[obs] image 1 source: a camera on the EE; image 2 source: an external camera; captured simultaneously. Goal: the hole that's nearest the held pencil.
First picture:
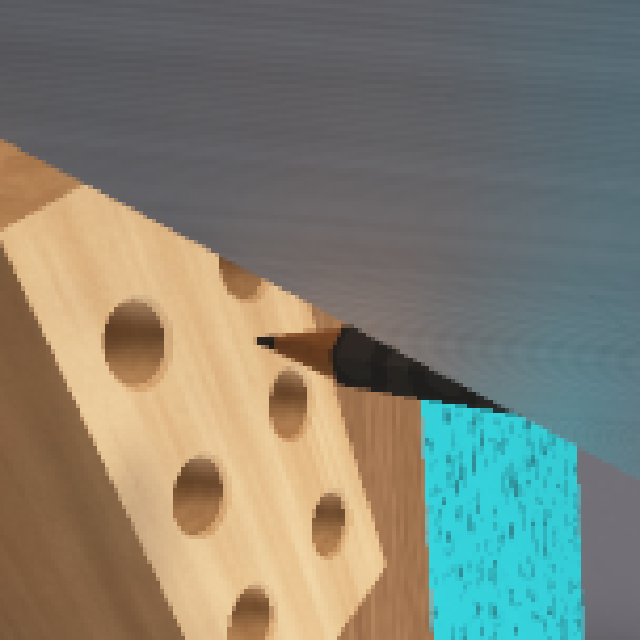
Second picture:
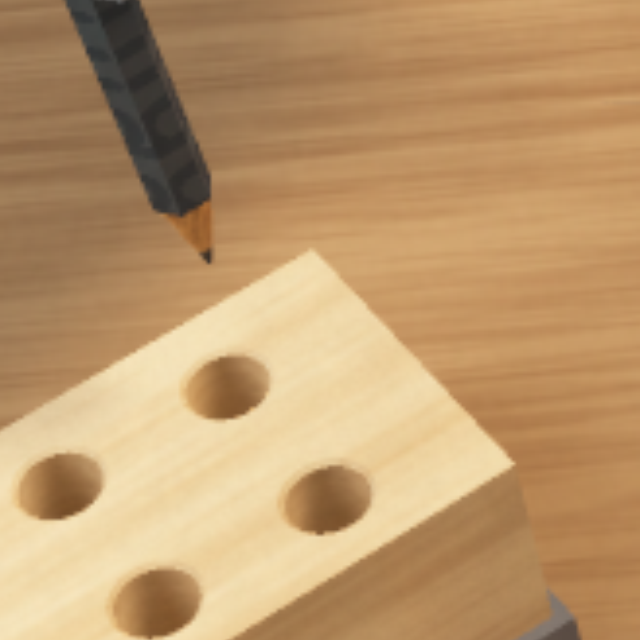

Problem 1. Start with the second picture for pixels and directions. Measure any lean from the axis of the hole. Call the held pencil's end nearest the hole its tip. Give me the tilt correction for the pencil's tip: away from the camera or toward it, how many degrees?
Away from the camera, 3°
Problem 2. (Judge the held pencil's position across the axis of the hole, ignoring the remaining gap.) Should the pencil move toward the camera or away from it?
toward
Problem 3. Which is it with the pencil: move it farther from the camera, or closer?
Move it closer to the camera, 4 mm.
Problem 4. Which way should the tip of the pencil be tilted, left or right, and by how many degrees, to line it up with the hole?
Left, 4 degrees
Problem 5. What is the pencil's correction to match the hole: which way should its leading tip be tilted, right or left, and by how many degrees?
Left, 4 degrees
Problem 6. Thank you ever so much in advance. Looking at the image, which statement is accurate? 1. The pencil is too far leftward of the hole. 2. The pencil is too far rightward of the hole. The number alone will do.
2
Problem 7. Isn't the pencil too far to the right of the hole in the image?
Yes
